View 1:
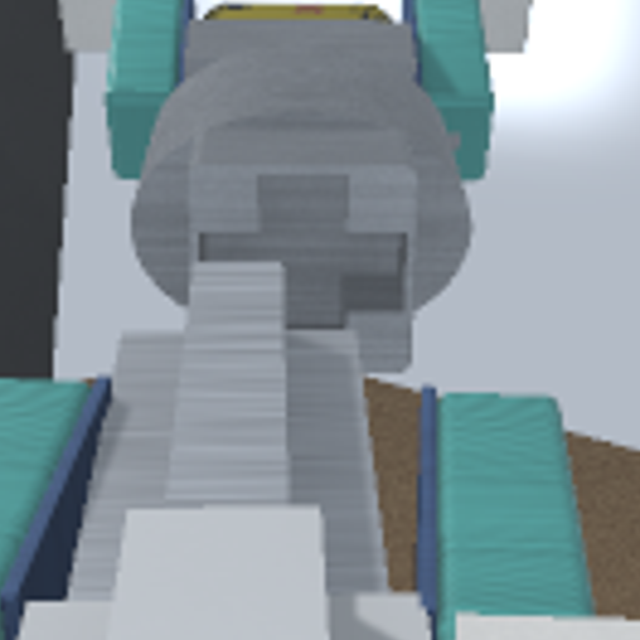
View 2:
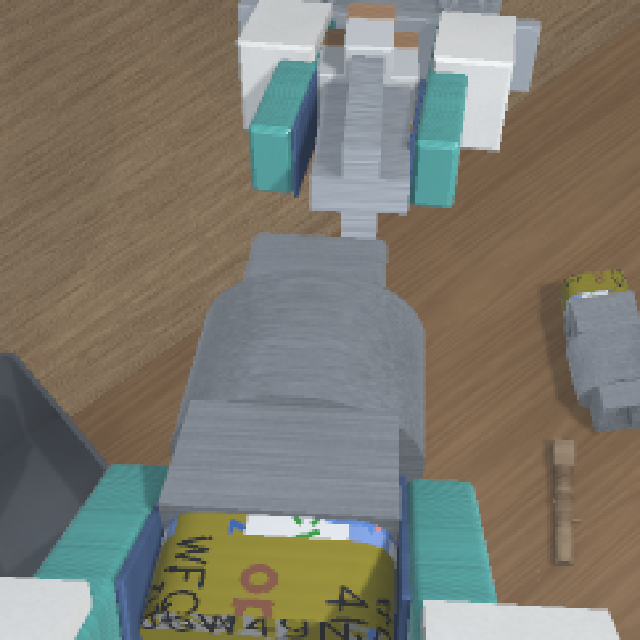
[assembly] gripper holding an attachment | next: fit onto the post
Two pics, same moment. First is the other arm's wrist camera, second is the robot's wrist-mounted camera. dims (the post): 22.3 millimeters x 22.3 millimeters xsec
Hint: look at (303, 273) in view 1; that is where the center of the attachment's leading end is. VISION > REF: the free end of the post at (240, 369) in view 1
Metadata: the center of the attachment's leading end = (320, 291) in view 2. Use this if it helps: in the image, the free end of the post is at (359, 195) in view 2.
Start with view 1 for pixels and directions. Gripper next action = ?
Shift the attachment 6.7 mm to the left and 3.1 mm toward the viewer. Then slide it straight on.
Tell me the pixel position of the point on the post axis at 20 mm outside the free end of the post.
(243, 290)
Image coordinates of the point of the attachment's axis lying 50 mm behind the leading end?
(300, 143)
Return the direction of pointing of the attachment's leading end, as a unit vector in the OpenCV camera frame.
[0.05, 0.46, -0.88]
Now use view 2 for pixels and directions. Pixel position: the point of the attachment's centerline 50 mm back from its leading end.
(295, 472)
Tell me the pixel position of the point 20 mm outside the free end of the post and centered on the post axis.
(356, 245)
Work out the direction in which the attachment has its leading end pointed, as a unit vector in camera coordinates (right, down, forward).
[0.07, -0.76, 0.64]
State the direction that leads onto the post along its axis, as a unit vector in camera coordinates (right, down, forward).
[0.05, -0.77, 0.64]
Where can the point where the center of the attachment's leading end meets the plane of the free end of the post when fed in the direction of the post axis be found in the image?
(330, 206)
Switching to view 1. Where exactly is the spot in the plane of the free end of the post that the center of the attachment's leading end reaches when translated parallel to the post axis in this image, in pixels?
(310, 397)
